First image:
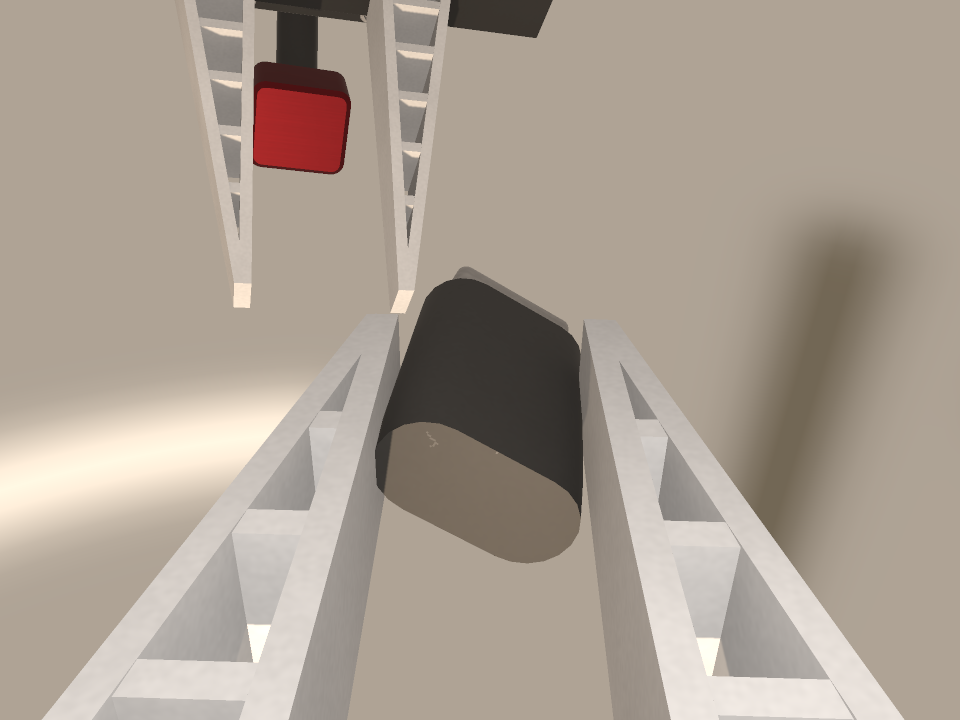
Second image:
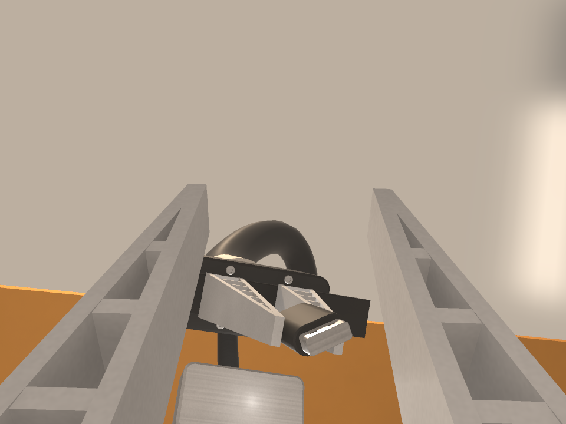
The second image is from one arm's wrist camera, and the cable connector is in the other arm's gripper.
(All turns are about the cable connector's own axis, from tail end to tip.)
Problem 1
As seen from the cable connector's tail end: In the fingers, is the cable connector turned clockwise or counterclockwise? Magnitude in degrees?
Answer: 29 degrees clockwise

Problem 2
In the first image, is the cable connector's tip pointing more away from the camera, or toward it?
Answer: away

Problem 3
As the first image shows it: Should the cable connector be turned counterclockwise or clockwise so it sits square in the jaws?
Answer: counterclockwise

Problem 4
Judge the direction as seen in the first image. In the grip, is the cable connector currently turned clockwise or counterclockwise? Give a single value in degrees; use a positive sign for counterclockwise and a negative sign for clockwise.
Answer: -29
